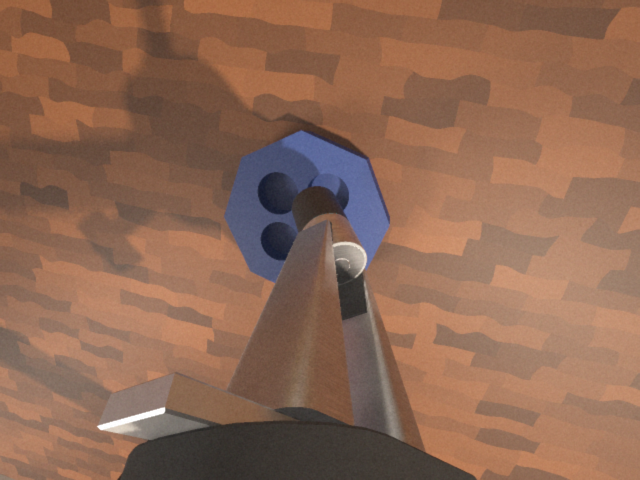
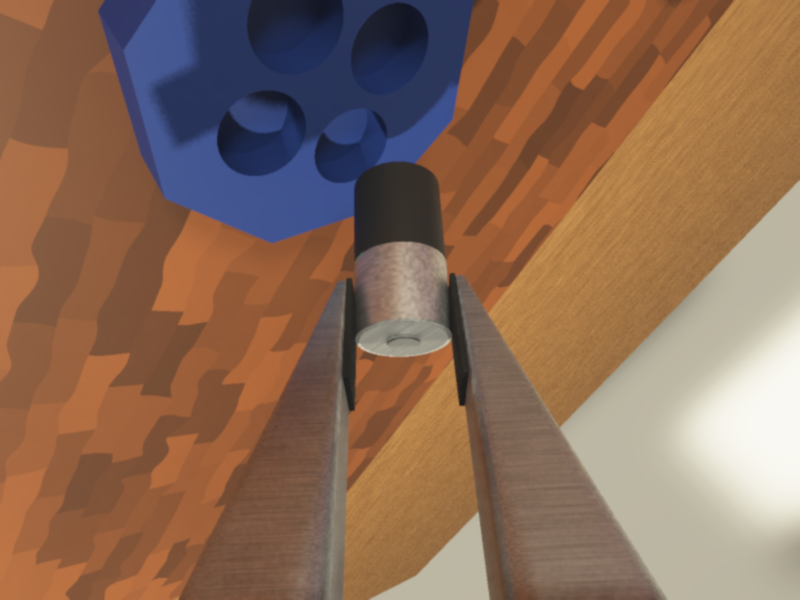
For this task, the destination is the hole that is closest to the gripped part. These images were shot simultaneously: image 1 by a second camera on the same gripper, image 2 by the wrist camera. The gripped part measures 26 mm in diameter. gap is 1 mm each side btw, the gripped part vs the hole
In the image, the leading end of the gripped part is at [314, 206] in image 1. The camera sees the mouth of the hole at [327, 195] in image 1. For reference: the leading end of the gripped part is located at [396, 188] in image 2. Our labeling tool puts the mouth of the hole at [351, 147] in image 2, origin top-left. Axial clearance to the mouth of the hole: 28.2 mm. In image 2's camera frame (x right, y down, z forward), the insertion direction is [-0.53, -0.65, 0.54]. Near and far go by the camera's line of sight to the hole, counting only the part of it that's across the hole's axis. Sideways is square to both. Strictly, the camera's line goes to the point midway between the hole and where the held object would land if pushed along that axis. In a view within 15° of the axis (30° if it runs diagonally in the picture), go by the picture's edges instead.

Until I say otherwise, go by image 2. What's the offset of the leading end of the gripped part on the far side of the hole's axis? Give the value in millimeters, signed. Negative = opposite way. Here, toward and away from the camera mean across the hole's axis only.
-2
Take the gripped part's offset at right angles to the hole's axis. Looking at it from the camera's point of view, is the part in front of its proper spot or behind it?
front
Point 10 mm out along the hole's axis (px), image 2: [367, 163]
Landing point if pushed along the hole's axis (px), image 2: [351, 142]
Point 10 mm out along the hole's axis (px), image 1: [324, 198]
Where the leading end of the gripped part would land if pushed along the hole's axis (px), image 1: [324, 197]
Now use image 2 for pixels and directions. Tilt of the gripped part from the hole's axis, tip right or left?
Right
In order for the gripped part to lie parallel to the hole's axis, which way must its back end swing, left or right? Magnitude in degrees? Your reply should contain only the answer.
Right, 31.7°
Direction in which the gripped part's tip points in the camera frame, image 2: [-0.04, -0.89, 0.46]
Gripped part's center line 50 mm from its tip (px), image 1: [339, 265]
